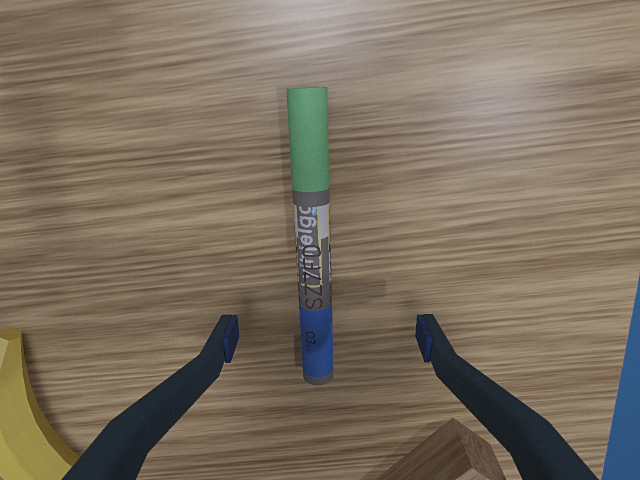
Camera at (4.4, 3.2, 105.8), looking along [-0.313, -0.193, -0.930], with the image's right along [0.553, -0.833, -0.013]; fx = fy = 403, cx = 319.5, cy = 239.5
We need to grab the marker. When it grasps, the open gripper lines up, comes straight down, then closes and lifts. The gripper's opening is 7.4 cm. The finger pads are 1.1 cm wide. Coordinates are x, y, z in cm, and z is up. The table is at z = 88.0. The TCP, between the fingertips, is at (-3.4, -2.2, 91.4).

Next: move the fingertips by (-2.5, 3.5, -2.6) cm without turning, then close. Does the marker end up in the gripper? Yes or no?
No

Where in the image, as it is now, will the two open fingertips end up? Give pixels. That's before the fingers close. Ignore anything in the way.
(160, 296) and (313, 295)

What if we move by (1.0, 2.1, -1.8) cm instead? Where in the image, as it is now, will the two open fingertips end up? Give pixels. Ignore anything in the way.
(216, 264) and (383, 263)
